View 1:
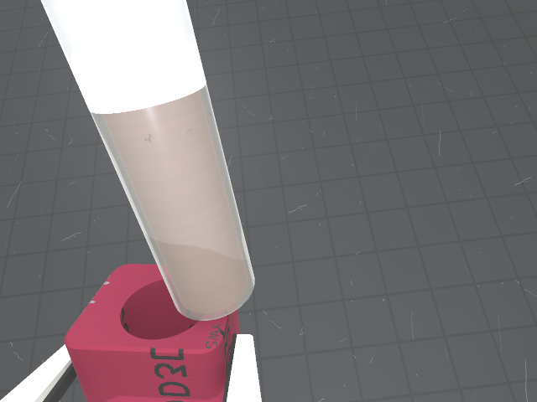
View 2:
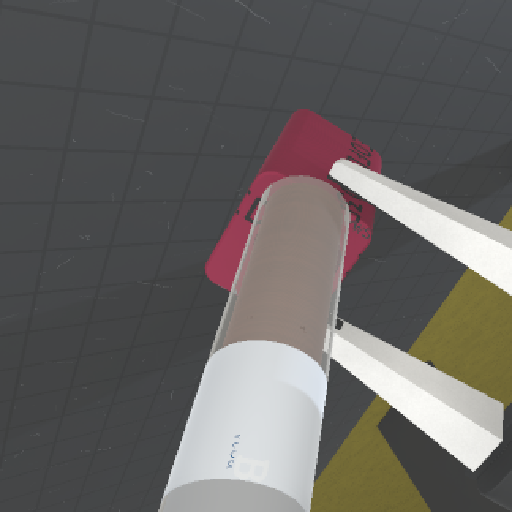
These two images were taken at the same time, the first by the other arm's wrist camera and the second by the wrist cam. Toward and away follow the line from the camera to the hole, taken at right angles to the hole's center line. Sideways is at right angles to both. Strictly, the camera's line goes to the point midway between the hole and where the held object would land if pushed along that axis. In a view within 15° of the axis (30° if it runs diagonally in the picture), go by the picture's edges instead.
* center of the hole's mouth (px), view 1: (165, 305)
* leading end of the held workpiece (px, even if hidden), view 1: (215, 289)
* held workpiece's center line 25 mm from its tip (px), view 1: (195, 229)
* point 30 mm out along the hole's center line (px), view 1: (151, 226)
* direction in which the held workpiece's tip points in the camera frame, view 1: [0.16, 0.84, 0.51]
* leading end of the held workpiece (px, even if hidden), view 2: (305, 211)
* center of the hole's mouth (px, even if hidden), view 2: (297, 252)
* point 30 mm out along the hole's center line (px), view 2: (280, 304)
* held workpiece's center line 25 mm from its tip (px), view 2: (293, 265)
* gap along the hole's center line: 2.9 mm
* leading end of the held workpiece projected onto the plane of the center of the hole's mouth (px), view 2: (306, 207)
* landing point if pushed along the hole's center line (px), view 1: (216, 295)
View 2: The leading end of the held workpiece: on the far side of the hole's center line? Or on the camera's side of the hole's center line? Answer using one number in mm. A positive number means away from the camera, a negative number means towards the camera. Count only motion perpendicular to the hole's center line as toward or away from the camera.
-16.4
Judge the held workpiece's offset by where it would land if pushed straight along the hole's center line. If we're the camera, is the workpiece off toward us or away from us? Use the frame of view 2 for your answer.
toward us
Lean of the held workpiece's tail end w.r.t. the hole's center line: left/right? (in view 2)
right
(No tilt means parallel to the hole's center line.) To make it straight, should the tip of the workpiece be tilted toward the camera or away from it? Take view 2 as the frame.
The tip should be tilted 9° away from the camera.
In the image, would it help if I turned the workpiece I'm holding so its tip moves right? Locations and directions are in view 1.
No
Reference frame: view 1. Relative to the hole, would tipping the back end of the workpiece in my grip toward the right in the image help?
Yes
